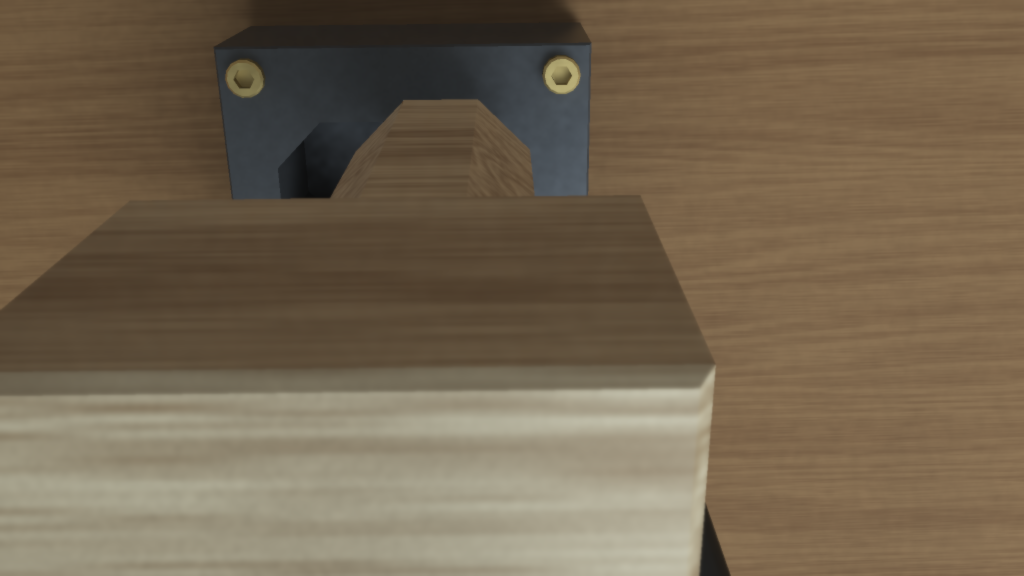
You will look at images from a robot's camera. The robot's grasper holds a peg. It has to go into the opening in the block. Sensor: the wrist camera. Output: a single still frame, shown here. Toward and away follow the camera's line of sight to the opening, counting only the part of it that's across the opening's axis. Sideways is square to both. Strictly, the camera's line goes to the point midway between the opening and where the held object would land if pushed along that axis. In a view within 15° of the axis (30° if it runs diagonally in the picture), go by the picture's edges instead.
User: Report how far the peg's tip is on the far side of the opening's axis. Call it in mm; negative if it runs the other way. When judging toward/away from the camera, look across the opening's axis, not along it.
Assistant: -14.0
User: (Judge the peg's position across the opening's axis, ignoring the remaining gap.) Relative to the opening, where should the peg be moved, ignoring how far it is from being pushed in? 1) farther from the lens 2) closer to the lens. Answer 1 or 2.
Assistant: 1
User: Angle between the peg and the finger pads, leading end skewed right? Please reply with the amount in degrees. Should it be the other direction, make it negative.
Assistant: 0
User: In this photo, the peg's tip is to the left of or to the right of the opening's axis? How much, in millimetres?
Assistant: 13.8 mm right
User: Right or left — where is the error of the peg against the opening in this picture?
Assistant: Right
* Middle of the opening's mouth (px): (358, 198)
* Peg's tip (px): (444, 185)
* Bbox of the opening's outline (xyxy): [278, 121, 436, 271]
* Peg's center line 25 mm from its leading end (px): (434, 233)
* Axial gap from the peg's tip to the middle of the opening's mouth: 19.8 mm
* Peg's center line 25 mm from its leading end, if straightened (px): (434, 233)
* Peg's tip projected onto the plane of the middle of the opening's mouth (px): (449, 156)
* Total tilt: 0°
